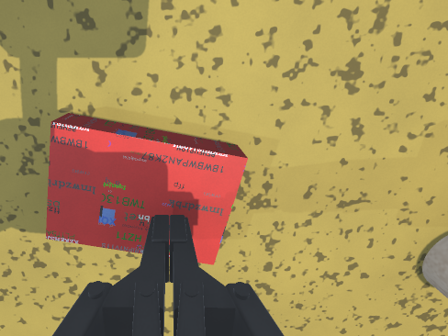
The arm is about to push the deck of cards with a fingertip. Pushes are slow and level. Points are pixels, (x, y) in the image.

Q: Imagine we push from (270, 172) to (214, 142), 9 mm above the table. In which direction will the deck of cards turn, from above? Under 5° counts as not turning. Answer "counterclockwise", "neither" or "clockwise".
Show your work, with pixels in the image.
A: In the image, it goes mostly left.
The center of mass is at (143, 190).
The push's line passes above the center of mass.
Pushing left, above the center of mass, turns it counterclockwise.
Answer: counterclockwise
